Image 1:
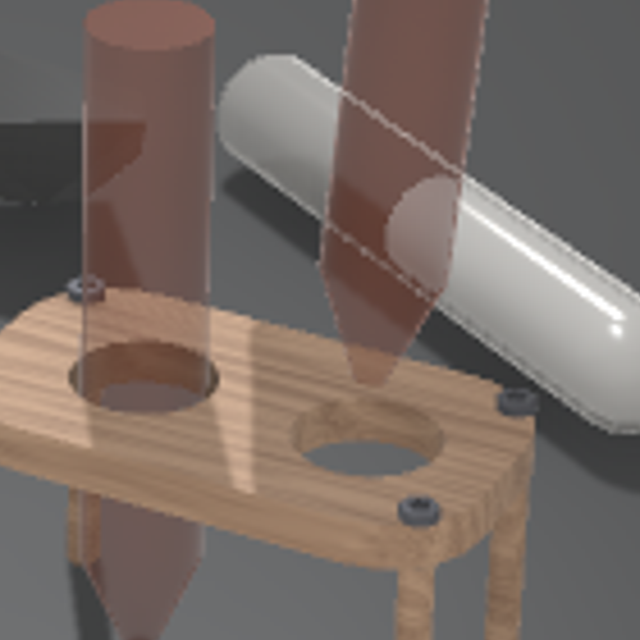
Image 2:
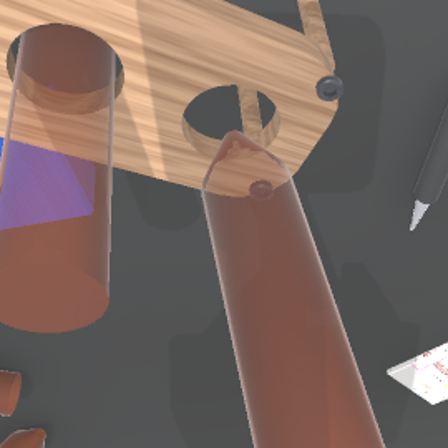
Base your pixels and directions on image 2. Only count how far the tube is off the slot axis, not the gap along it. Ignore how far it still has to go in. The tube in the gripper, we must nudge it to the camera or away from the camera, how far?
Away from the camera, 3 mm.

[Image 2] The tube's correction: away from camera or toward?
Away from the camera.

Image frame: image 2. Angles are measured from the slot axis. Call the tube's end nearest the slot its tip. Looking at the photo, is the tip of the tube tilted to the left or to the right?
To the left.

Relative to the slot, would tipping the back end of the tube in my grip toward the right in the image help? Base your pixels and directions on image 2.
No

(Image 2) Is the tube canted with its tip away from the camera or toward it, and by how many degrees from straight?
Tip away from the camera, 6°
